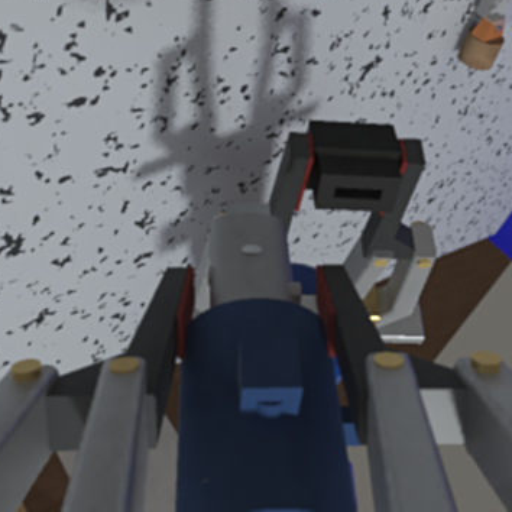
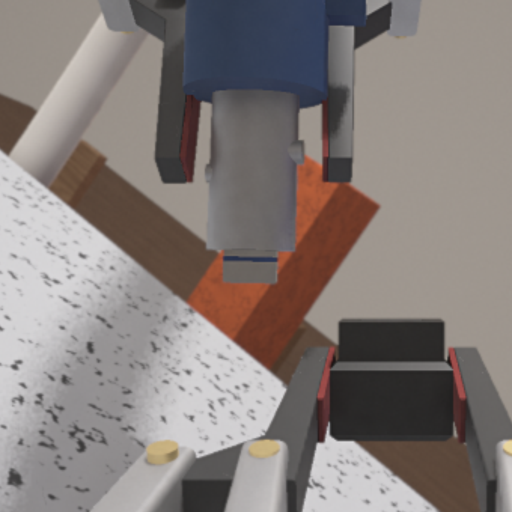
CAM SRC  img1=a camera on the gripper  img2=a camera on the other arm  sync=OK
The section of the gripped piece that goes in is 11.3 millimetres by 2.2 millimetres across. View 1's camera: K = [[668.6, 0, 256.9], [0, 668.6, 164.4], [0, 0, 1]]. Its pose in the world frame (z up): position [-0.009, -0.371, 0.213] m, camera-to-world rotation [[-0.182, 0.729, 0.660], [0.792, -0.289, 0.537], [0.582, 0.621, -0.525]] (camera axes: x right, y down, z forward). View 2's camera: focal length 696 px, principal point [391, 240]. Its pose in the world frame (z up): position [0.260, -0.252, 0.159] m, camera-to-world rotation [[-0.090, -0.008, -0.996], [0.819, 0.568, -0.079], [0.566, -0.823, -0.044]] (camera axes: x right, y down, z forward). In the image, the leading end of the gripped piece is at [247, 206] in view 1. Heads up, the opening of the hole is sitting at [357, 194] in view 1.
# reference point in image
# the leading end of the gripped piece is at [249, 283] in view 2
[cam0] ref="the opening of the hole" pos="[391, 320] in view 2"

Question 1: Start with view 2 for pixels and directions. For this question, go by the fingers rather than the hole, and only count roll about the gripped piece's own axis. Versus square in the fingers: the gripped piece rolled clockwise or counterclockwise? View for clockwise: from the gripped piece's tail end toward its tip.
Clockwise
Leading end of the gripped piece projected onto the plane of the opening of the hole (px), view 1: [246, 185]

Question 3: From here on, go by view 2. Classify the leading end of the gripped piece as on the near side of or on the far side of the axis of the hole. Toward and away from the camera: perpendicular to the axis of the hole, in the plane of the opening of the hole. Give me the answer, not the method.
Far side

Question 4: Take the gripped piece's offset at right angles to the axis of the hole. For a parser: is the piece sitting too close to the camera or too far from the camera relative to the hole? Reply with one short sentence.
It is too far from the camera.
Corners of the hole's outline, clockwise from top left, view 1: [335, 187], [382, 190], [379, 200], [333, 198]
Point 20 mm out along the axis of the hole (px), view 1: [369, 248]
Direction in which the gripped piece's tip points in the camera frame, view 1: [-0.05, -0.64, 0.76]
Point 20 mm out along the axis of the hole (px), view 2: [391, 226]
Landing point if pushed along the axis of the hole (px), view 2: [249, 319]
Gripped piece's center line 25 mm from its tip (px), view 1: [251, 281]

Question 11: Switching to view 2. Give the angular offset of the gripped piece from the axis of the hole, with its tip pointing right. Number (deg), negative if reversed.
-1.2

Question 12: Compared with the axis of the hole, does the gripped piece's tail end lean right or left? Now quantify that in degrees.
1.2° right

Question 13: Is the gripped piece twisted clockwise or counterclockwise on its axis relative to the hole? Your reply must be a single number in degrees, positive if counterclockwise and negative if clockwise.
+1.0
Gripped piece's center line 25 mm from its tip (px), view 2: [253, 167]
